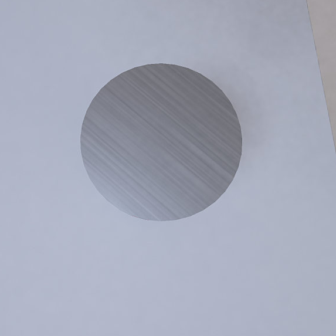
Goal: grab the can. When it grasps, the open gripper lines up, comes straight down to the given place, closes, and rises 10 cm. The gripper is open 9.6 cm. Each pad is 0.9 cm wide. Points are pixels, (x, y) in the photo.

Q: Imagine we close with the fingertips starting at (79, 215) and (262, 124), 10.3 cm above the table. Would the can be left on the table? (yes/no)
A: no
